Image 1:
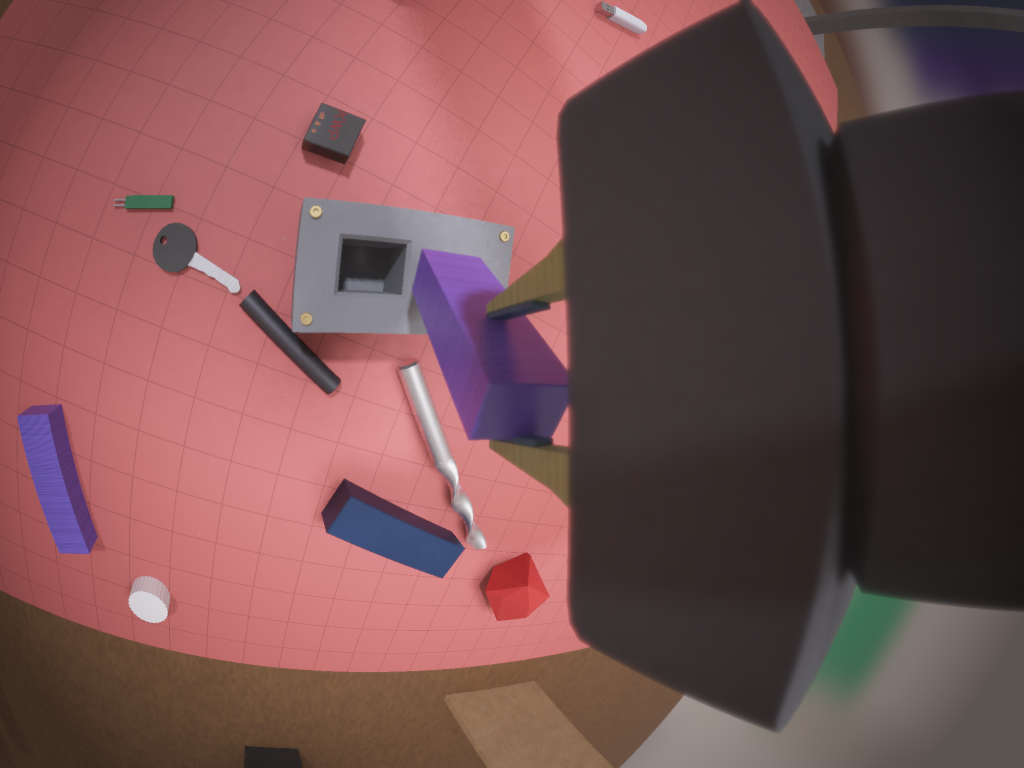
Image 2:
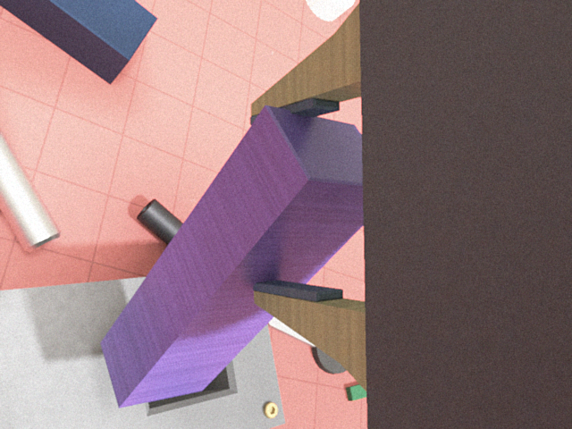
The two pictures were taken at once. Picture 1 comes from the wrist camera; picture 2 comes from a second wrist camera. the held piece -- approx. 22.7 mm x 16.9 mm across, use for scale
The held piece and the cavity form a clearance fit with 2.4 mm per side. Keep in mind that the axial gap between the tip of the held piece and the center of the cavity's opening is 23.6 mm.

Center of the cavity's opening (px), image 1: (373, 267)
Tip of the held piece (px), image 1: (445, 273)
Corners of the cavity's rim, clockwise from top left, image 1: (343, 237), (408, 244), (403, 295), (338, 292)
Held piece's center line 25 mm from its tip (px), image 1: (462, 303)
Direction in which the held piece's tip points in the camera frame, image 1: [-0.35, -0.62, 0.70]
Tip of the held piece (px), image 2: (151, 368)
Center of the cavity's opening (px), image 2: (188, 361)
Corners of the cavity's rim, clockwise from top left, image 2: (141, 332), (221, 320), (232, 388), (151, 408)
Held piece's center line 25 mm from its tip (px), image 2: (196, 314)
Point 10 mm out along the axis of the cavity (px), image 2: (204, 358)
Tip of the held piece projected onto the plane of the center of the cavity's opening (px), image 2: (116, 374)
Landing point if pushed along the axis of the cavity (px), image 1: (424, 272)

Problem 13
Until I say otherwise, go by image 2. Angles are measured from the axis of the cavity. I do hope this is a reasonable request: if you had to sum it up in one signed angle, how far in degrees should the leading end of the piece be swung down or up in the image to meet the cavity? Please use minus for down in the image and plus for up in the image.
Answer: +23.7°

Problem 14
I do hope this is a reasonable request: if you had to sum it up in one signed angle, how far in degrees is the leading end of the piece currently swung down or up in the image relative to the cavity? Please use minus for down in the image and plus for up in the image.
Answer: -23.7°

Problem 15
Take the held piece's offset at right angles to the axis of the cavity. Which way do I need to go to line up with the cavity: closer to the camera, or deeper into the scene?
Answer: Deeper into the scene.

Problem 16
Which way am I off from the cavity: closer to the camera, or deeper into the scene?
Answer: Closer to the camera.

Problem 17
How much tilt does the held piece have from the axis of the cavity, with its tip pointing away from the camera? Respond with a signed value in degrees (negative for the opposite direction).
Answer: -4.8

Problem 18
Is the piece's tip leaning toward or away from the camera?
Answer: It's leaning toward the camera.
